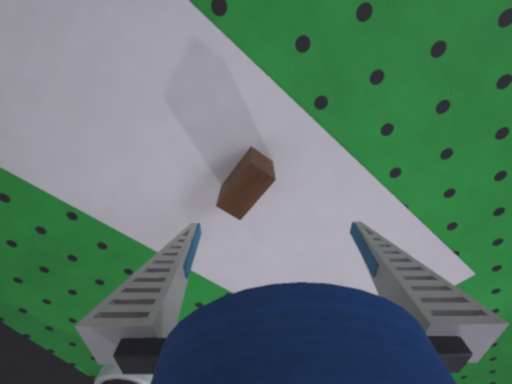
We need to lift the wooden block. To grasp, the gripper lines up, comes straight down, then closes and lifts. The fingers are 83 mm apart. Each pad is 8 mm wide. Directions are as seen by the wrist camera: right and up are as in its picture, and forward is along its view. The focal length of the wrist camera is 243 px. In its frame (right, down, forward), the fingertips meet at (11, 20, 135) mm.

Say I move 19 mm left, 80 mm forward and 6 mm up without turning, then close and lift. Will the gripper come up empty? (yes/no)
yes

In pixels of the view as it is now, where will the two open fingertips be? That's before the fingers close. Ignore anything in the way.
(200, 207) and (294, 206)
